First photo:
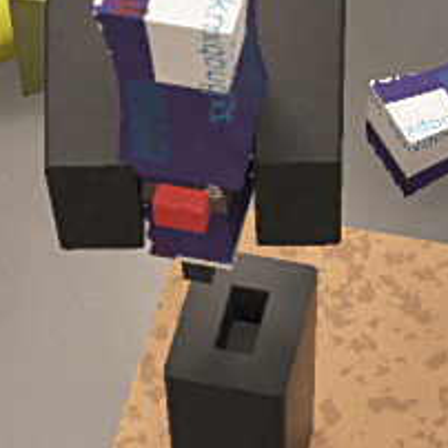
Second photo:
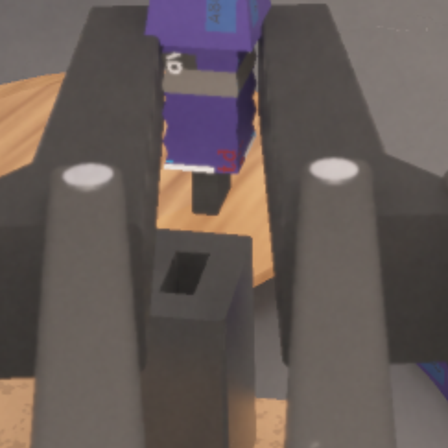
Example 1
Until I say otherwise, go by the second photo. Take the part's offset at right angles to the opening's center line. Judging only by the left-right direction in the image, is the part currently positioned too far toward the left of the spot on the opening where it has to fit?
No

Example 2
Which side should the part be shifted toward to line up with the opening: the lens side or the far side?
the far side

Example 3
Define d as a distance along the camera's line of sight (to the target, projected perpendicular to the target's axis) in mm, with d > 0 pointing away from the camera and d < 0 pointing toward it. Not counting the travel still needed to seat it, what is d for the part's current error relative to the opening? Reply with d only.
-1.1

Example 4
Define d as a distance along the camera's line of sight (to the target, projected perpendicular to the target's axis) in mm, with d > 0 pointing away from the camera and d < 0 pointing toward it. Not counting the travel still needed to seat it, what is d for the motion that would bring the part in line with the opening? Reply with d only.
1.1

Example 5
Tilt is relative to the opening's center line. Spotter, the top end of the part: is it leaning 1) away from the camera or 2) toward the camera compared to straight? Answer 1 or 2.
1

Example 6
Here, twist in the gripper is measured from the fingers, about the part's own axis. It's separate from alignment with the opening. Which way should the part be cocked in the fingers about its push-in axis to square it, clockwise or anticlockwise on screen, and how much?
anticlockwise, 13.0°

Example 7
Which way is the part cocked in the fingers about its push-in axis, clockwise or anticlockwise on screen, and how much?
clockwise, 13.0°

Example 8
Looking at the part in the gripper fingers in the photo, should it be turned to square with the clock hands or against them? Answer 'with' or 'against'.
against
